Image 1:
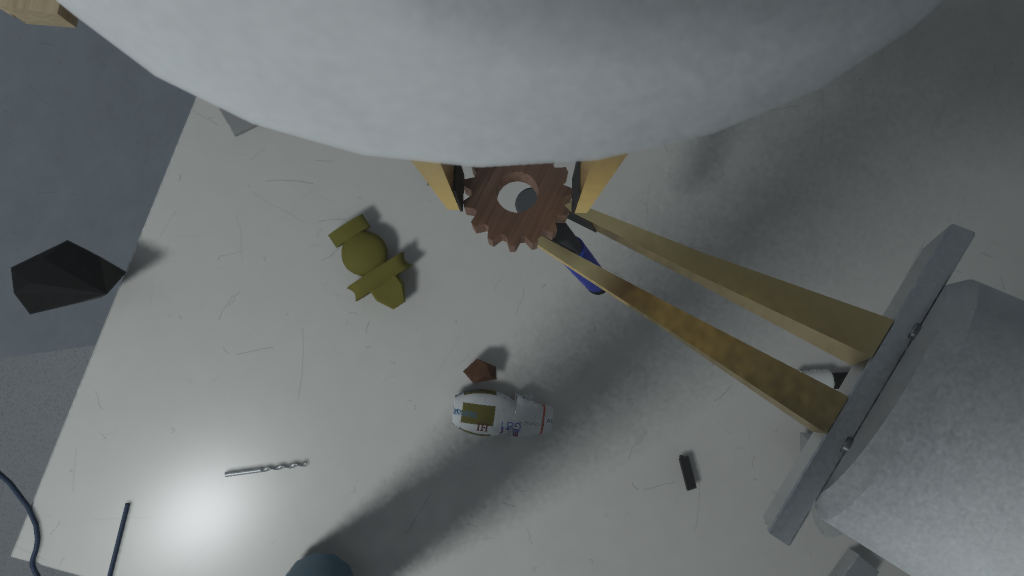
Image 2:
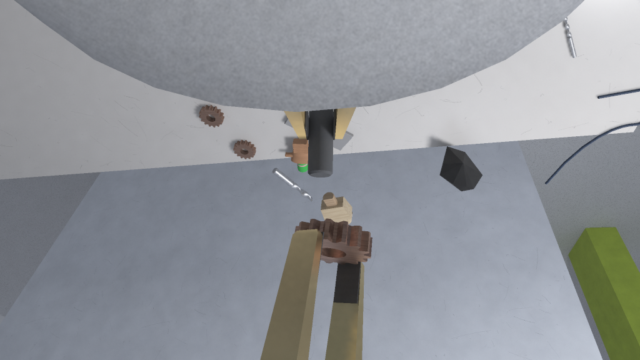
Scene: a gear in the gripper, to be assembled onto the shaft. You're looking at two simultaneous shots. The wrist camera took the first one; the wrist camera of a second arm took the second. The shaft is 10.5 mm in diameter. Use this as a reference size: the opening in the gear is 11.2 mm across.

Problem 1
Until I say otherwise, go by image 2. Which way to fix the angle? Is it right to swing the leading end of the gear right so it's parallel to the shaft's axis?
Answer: No
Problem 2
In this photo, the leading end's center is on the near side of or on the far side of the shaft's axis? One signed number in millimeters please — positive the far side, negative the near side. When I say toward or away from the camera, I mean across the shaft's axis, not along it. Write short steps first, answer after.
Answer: Image 2: leading end at [333, 233], shaft at [320, 175]
Image 1: leading end at [517, 200], shaft at [529, 201]
Let g be the gap along the axis, d the offset away from image 2's camera, and s the offset to the right in image 2
s ≈ 5.5 mm
In image 2 it looks 22.0 mm out along the axis: 0.97 g + 0.22 d = 22.0
In image 1 it looks 2.4 mm out along the axis: 0.44 g + 0.84 d - 0.31 s = 2.4
Solving: g = 24.5 mm, d = -7.9 mm
Answer: -7.9
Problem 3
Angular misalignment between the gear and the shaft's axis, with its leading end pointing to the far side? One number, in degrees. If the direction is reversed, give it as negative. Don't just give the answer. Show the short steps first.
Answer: If it were straight, the gear would be seen about 86° from end-on
It's seen about 70° from end-on
Its tail end leans 86 - 70 = 16° to the near side, so its leading end points to the far side
Answer: 16
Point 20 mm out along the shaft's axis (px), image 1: [509, 178]
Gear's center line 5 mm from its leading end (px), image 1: [517, 195]
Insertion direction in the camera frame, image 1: [0.32, 0.20, 0.93]
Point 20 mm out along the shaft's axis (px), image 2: [319, 223]
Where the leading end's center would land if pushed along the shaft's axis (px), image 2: [333, 170]
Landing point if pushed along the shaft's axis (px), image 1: [541, 227]
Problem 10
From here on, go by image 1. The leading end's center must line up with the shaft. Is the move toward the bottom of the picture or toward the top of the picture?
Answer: Up
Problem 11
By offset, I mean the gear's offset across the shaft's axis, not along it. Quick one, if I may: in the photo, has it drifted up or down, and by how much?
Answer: Down, 9.0 mm
